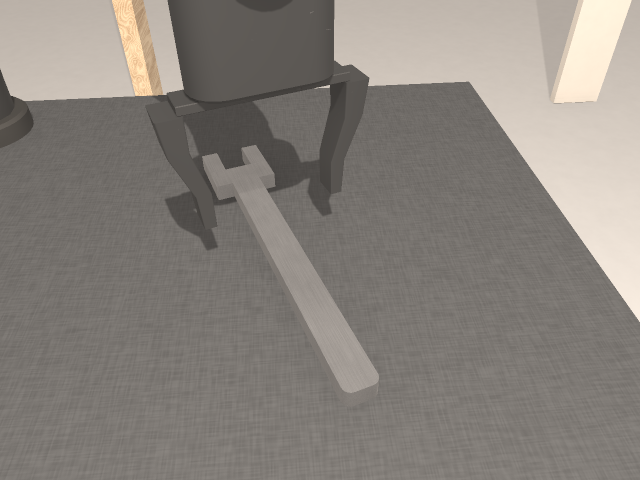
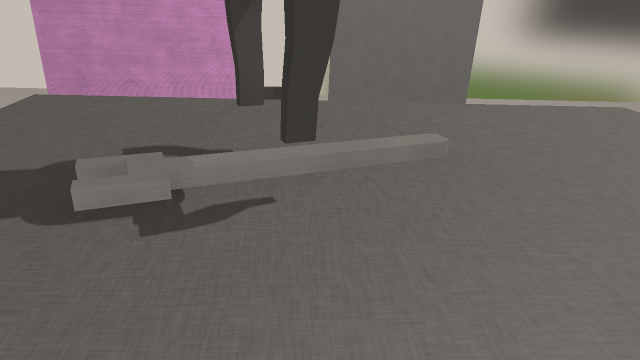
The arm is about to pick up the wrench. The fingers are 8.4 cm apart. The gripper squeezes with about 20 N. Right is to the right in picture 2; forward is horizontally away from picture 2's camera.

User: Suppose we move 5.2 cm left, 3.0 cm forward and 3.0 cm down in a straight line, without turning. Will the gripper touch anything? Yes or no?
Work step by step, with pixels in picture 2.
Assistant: Path of the gripper's tip: (271, 120) to (207, 145)
Height above the table: 3.7 cm to 0.7 cm
After 5.4 cm, a finger hits the wrench at (248, 157).
Answer: Yes
